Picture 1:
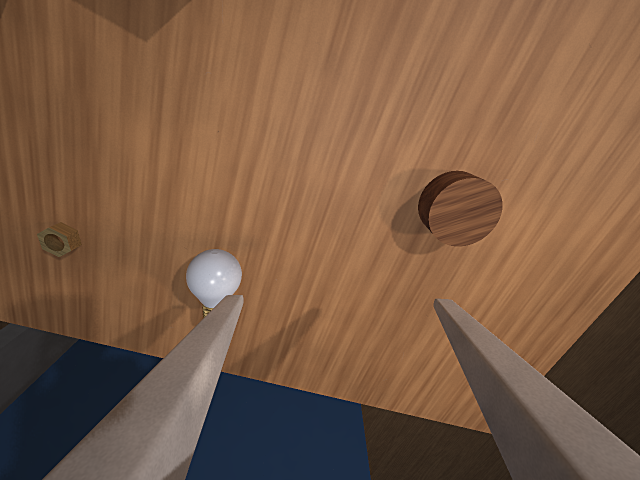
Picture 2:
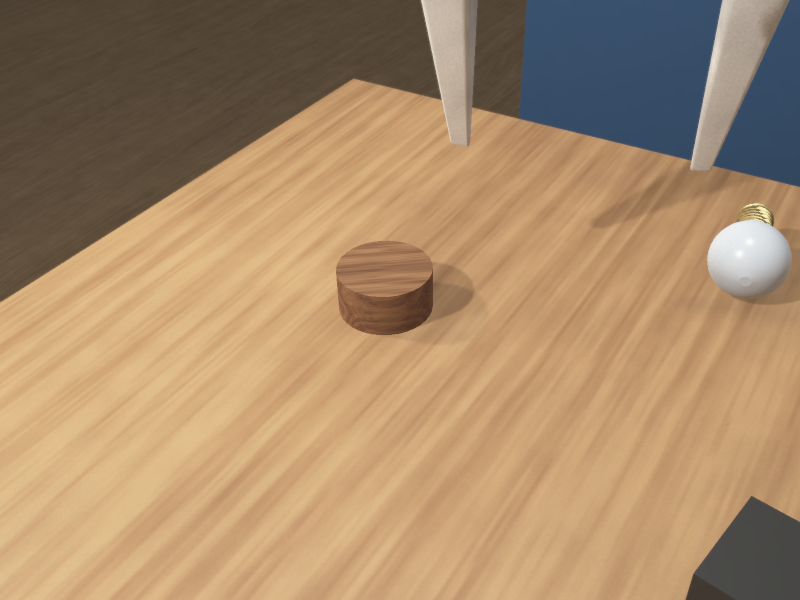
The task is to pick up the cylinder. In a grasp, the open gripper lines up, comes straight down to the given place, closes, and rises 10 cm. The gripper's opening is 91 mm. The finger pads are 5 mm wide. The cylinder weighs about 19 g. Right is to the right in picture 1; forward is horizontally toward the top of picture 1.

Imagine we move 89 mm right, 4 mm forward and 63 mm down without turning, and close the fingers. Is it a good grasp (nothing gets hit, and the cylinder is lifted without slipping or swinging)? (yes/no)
no

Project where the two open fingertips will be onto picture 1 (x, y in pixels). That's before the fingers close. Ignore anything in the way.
(399, 237) and (535, 240)
